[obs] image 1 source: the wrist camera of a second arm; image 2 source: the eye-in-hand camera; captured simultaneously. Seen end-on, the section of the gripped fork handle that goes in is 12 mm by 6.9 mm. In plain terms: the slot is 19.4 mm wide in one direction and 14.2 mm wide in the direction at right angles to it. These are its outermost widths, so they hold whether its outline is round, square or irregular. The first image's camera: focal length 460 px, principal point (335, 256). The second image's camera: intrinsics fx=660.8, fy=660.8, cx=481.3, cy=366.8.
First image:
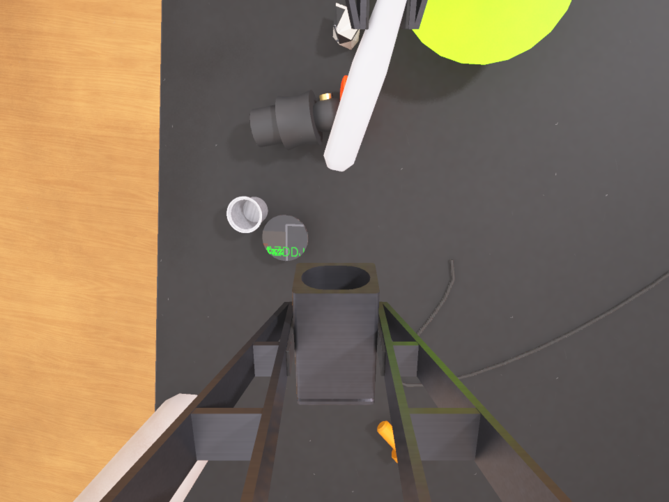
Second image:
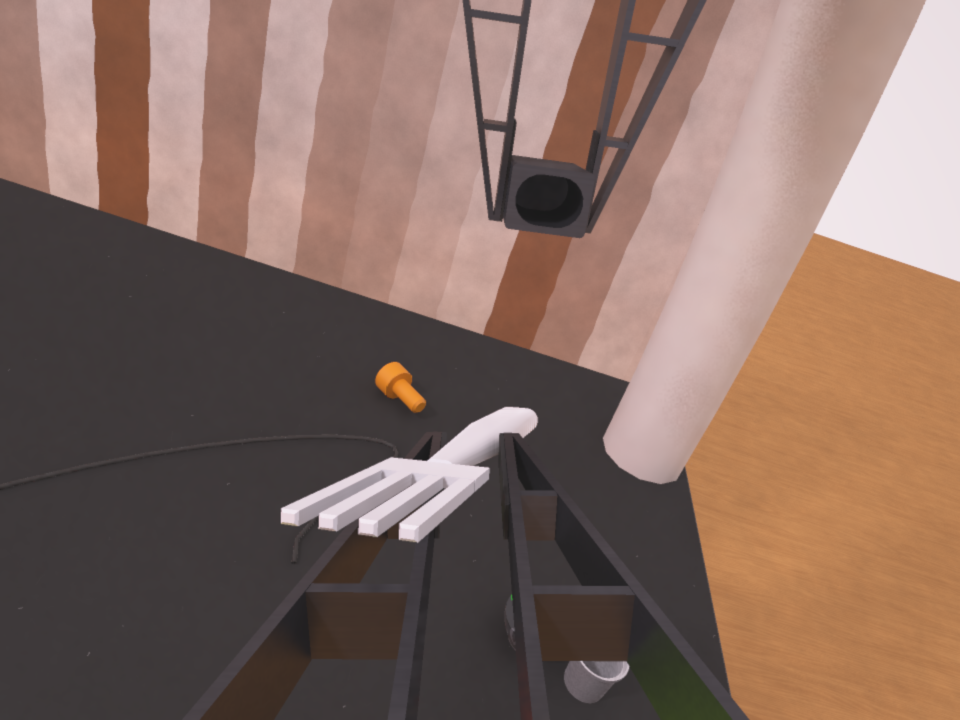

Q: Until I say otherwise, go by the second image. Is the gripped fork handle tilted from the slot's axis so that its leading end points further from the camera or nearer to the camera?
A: further
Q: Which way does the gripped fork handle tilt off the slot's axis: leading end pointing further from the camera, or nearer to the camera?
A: further
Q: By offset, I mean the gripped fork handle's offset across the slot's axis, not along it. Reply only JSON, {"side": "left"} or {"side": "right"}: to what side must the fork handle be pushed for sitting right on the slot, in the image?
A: {"side": "right"}
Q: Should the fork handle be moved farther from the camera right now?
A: No
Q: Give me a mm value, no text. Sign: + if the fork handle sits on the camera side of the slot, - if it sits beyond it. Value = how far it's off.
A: -56.0
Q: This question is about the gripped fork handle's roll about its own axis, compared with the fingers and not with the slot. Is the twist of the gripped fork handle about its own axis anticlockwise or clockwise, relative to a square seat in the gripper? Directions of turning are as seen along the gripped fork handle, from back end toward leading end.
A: clockwise
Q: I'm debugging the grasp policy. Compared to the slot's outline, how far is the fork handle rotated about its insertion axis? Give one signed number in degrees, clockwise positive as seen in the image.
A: -7°
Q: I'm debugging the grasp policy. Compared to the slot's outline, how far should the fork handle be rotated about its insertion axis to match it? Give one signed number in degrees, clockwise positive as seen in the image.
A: 7°
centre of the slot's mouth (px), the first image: (335, 277)
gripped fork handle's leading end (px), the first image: (335, 167)
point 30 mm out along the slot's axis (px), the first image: (335, 172)
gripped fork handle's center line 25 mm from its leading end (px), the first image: (355, 108)
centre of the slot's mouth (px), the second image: (549, 201)
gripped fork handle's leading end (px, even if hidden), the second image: (519, 417)
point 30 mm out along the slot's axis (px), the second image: (561, 217)
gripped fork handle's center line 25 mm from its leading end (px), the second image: (502, 428)
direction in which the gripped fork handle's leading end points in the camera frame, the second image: [0.24, -0.04, 0.97]
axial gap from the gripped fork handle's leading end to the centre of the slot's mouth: 0.0153 m
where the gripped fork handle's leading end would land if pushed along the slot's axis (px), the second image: (516, 396)
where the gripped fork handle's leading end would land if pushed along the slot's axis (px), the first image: (335, 205)
